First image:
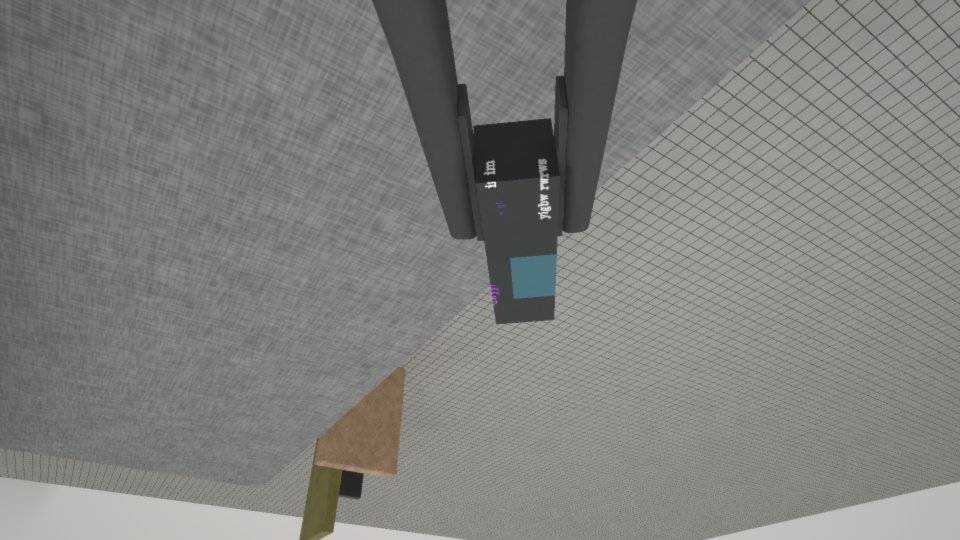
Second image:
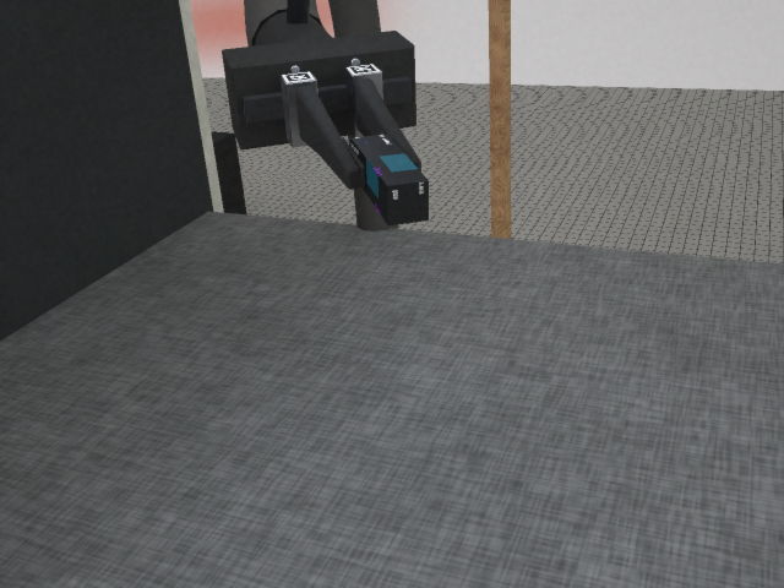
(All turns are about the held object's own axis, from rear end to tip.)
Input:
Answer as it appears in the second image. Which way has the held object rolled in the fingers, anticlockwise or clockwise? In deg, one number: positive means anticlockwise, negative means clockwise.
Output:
-1.8

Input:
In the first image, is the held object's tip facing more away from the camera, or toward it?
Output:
Away
